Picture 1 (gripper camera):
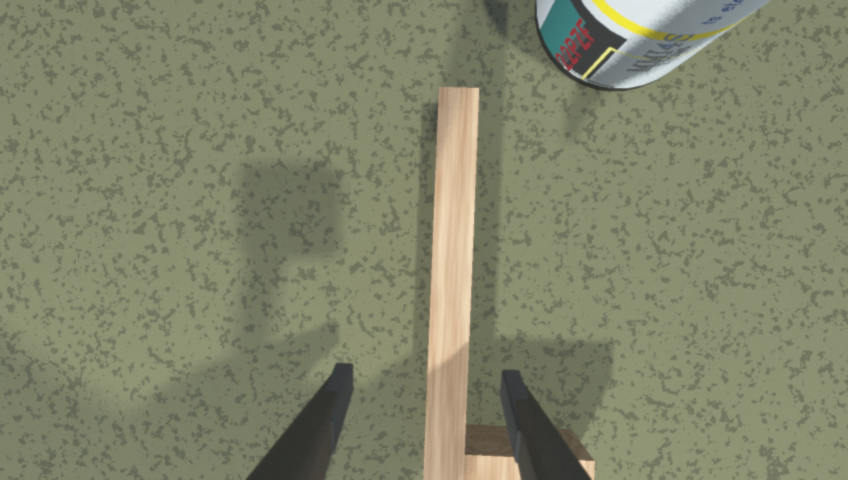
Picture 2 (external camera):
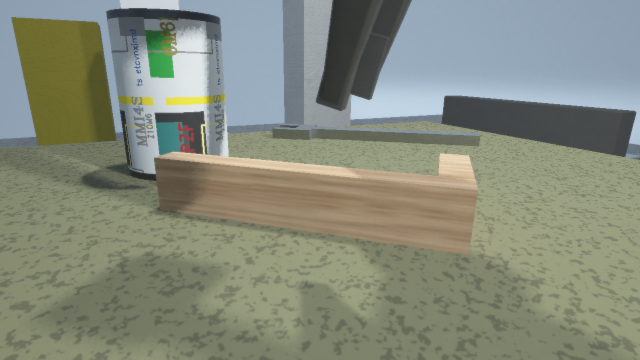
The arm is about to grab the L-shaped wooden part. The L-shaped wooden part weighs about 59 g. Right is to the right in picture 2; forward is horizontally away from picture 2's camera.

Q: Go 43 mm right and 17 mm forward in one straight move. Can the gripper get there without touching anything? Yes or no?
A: Yes
